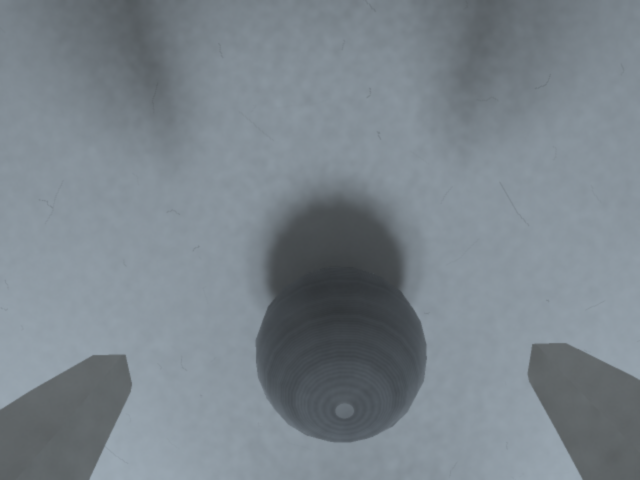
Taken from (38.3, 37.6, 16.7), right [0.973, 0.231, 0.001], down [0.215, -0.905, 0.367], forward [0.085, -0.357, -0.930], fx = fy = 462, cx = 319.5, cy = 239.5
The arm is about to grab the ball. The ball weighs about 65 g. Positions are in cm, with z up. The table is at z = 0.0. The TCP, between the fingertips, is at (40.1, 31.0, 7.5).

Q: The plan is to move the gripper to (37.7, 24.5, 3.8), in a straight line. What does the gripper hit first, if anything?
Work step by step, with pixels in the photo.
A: Path of the gripper's tip: (328, 364) to (218, 433)
Height above the table: 7.5 cm to 3.8 cm
After 4.9 cm, a finger hits the ball at (404, 399).
Answer: The ball

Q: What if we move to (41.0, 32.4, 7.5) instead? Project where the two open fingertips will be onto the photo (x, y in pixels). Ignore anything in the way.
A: (171, 328) and (589, 317)

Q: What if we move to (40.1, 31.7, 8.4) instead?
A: (114, 370) and (562, 359)

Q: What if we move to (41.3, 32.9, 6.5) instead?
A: (199, 292) and (590, 281)

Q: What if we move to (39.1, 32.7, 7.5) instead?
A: (93, 298) and (521, 286)

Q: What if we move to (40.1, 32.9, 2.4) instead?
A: (193, 225) and (487, 216)
